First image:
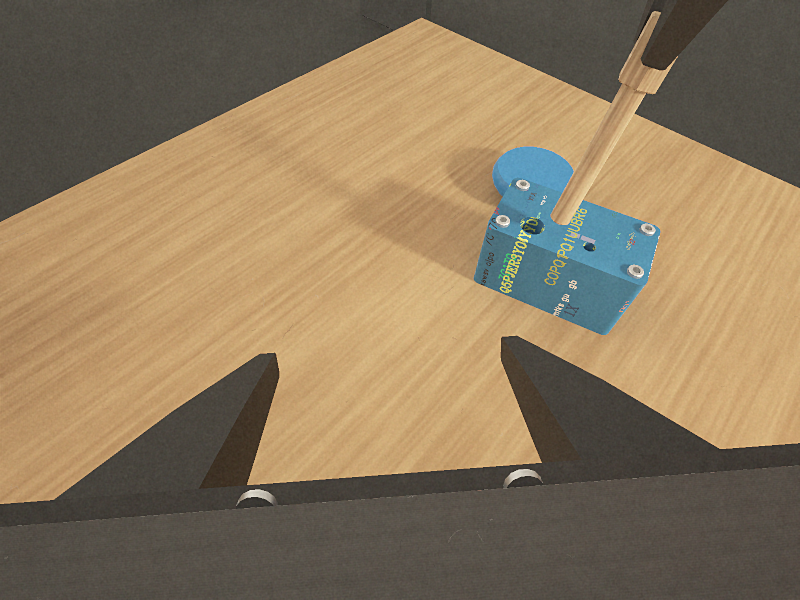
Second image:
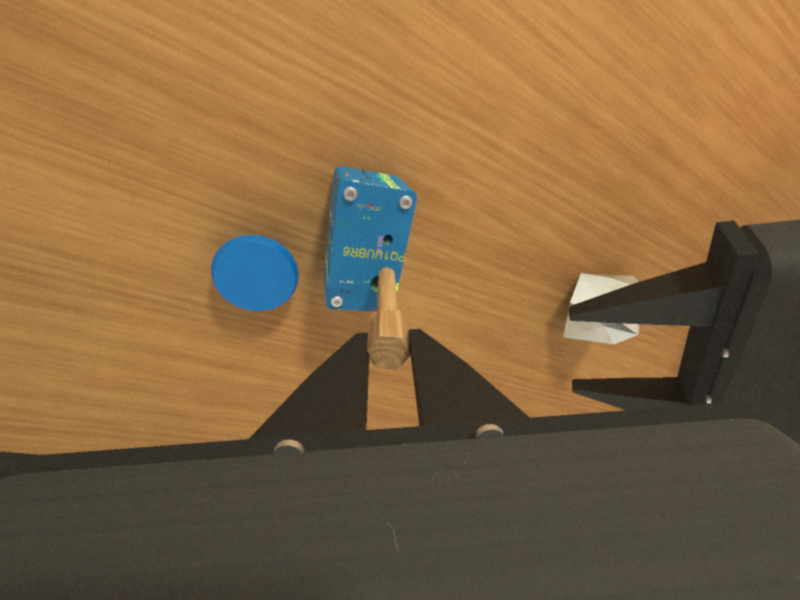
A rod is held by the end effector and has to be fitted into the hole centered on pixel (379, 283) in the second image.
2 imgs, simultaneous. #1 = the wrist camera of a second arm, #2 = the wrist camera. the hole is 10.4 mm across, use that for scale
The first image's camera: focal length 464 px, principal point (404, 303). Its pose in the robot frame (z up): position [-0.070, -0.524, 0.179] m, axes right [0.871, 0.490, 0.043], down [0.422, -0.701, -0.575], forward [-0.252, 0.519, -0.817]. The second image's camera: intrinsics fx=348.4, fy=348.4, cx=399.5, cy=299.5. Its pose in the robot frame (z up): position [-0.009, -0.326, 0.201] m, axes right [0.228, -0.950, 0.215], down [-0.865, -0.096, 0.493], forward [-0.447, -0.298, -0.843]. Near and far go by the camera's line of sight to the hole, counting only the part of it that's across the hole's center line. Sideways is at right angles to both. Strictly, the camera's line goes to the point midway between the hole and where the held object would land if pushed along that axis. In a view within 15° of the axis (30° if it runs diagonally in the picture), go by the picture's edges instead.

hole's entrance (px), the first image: (532, 225)
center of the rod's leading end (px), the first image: (559, 219)
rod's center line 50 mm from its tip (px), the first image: (627, 100)
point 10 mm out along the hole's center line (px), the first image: (538, 208)
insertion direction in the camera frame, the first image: [-0.04, 0.58, 0.82]
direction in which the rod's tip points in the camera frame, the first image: [-0.21, 0.66, 0.72]
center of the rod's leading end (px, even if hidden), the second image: (386, 274)
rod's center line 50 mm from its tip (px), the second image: (387, 318)
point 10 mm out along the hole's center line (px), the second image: (383, 292)
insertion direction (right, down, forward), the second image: [-0.21, -0.49, 0.84]
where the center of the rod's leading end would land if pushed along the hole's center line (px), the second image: (383, 268)
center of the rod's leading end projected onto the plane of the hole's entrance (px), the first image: (553, 233)

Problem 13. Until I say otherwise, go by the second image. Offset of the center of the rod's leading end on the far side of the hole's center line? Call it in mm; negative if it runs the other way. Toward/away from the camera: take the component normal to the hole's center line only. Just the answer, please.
-7.9

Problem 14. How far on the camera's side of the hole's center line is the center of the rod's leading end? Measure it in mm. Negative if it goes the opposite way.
7.9

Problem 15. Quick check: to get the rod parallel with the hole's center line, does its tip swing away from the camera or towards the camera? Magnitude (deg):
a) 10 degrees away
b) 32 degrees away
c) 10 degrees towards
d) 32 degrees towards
c

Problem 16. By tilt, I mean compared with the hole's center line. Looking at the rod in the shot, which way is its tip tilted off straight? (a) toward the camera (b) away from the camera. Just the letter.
b

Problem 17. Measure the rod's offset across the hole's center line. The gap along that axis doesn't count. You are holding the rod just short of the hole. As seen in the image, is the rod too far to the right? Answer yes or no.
Yes

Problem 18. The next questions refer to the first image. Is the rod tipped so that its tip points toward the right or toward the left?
Its tip points toward the left.

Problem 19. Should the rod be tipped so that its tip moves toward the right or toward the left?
Its tip should move toward the right.
